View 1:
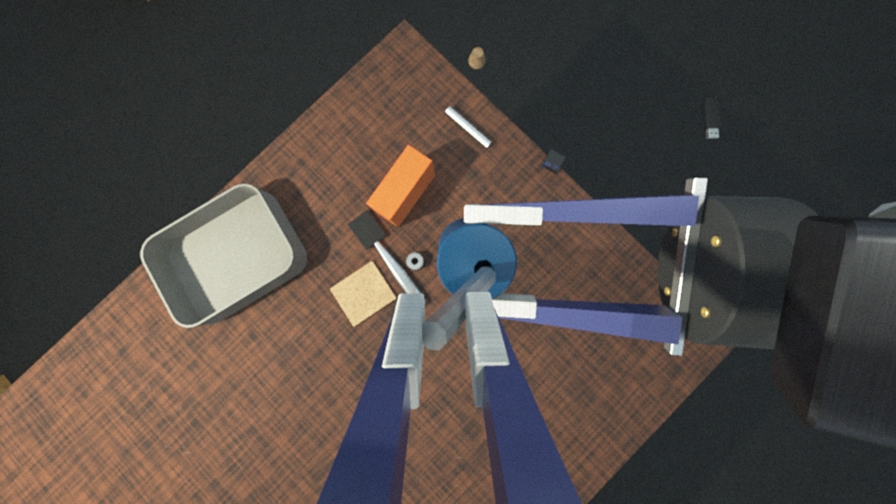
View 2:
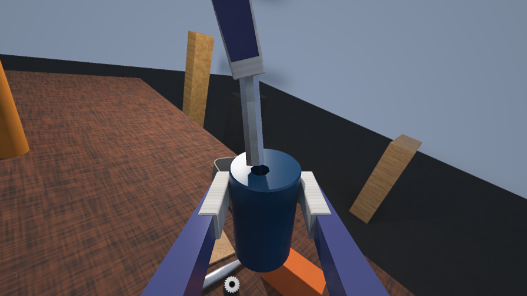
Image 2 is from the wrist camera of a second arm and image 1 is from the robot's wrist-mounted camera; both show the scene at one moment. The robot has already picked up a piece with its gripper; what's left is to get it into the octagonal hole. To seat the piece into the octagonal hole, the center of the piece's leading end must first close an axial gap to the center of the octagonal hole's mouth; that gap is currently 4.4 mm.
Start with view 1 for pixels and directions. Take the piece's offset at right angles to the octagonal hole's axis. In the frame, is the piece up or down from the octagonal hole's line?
It's down from the line in the frame.
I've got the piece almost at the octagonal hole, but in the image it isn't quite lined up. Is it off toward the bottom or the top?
bottom
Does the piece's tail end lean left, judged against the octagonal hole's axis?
yes
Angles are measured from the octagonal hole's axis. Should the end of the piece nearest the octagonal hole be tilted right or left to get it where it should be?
left
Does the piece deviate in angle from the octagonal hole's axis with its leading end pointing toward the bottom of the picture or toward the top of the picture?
up
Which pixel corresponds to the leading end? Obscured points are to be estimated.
[486, 276]
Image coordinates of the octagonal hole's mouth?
[483, 269]
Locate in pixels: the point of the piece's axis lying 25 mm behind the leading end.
[471, 292]
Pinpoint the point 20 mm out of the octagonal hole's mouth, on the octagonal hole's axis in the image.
[489, 277]
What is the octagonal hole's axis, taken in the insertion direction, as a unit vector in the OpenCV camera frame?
[-0.02, -0.14, 0.99]
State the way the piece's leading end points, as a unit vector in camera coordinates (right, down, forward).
[0.35, -0.21, 0.91]
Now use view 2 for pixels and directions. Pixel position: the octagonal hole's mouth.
[260, 169]
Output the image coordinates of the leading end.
[255, 163]
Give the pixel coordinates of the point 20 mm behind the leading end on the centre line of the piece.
[252, 127]
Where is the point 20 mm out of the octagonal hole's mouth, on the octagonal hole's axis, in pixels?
[260, 138]
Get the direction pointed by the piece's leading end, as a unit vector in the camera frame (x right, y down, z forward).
[0.07, 0.99, 0.15]
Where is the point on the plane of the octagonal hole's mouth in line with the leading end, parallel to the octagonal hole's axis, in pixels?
[255, 170]
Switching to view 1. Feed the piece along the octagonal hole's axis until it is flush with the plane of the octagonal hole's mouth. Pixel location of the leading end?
[485, 274]
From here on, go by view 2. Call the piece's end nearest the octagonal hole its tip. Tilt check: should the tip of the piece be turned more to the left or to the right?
left
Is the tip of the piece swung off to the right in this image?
Yes.
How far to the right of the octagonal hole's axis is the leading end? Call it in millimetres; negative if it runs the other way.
-2.6
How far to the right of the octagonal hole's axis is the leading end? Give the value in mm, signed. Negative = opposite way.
-2.6
